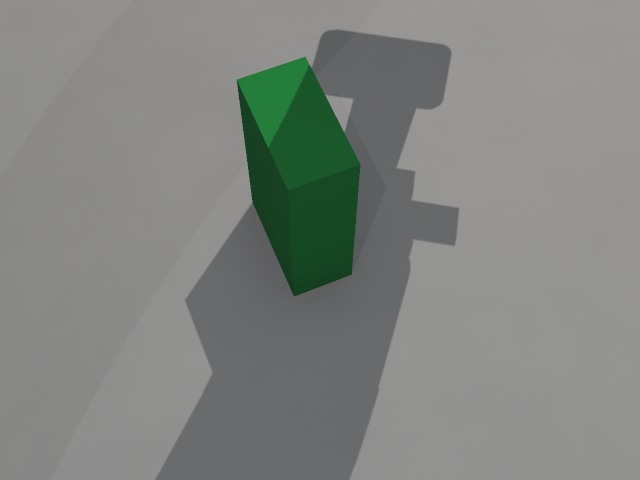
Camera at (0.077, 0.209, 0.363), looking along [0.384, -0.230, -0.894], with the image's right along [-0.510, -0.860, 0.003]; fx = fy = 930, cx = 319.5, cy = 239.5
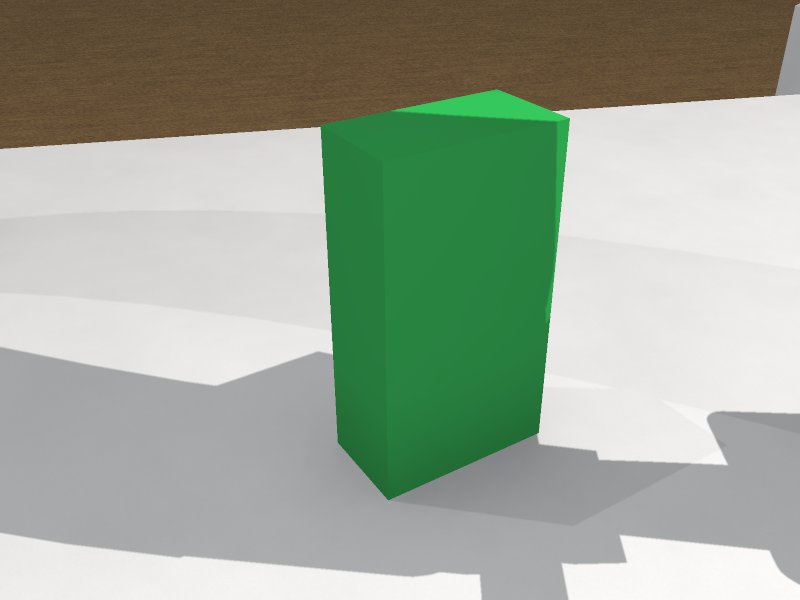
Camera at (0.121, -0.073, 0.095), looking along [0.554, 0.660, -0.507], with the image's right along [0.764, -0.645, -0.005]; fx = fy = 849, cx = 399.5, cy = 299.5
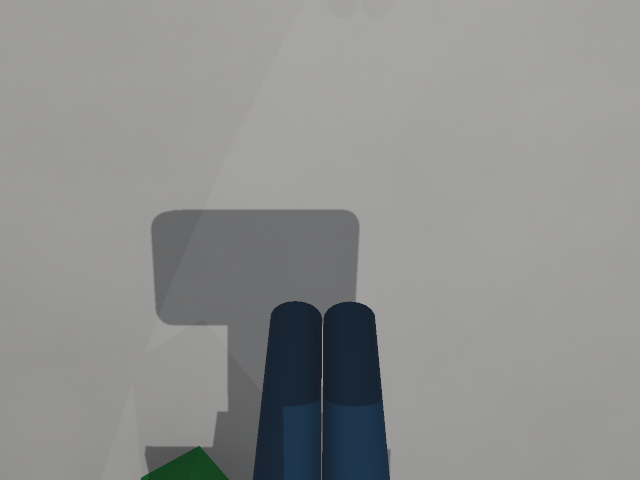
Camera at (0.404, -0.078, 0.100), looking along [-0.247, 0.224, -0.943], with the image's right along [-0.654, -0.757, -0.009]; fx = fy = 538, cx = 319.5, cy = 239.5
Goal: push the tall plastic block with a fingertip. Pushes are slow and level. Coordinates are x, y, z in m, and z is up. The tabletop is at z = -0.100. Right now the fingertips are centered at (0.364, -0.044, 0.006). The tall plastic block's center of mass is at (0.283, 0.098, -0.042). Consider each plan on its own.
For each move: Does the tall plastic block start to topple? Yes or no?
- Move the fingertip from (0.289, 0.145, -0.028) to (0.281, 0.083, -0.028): Yes
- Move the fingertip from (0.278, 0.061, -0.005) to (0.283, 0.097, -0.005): Yes
